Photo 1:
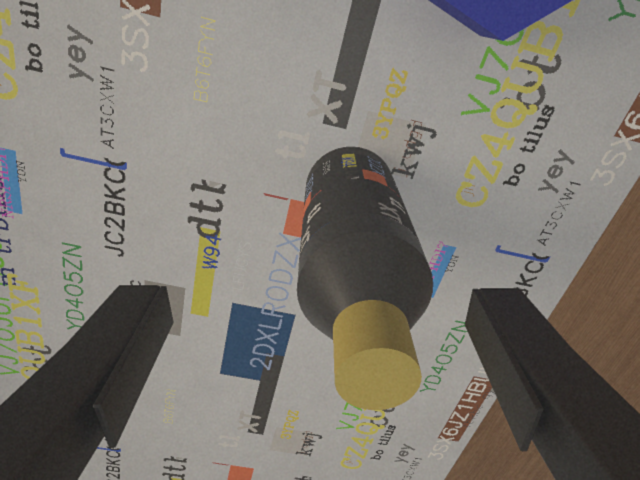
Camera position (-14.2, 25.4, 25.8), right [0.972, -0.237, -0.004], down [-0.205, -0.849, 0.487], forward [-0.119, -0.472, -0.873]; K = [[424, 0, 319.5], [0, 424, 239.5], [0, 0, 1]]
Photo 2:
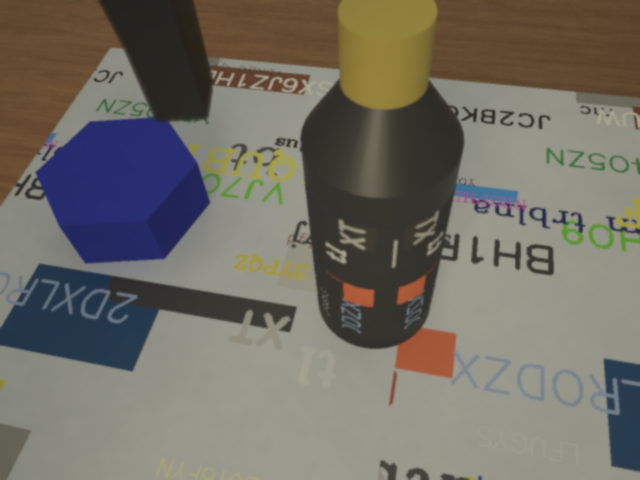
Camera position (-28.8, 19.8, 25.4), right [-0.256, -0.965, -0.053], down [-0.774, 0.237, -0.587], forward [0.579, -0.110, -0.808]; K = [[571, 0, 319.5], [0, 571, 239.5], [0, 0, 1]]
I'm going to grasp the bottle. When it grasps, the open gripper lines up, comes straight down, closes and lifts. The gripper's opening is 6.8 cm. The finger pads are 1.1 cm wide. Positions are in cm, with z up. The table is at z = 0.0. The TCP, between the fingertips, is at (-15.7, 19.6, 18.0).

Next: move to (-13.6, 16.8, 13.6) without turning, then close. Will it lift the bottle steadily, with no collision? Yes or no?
No

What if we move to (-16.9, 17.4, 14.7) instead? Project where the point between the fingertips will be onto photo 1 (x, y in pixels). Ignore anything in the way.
(300, 300)

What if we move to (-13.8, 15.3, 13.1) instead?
(396, 301)
